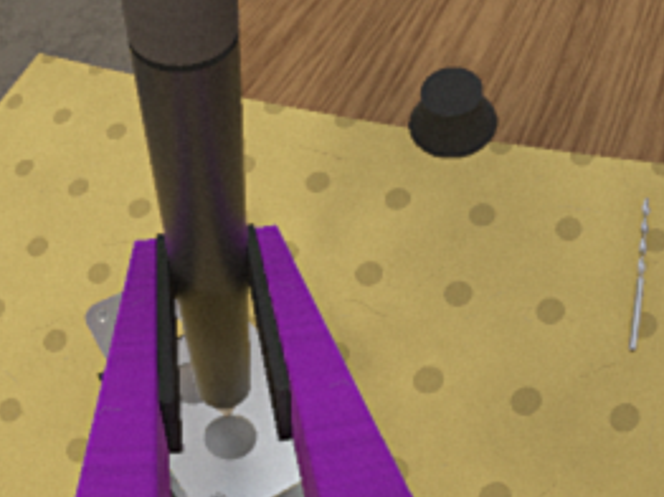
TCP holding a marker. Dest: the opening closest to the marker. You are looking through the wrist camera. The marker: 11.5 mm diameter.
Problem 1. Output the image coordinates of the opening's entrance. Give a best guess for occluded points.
x=230, y=436

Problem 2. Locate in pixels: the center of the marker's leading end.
x=227, y=415

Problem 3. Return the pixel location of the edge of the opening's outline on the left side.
x=203, y=439

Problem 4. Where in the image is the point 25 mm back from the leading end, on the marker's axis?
x=222, y=380

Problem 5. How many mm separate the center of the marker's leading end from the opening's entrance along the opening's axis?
15 mm

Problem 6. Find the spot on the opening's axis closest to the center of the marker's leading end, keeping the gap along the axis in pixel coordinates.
x=227, y=415

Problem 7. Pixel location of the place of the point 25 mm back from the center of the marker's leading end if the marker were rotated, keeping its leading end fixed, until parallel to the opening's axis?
x=221, y=370

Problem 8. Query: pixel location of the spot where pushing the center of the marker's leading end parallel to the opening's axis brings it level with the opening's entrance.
x=229, y=437

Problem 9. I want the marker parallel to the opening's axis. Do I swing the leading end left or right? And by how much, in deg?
0.2° right

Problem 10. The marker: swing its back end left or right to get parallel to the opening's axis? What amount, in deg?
0.2° left

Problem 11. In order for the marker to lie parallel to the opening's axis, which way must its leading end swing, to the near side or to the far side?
Near side

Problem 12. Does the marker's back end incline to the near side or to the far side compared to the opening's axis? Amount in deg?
5.8° to the near side

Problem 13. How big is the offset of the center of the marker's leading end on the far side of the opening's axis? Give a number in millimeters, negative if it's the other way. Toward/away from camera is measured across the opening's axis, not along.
0

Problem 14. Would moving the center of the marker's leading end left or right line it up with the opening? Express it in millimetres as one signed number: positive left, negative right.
0
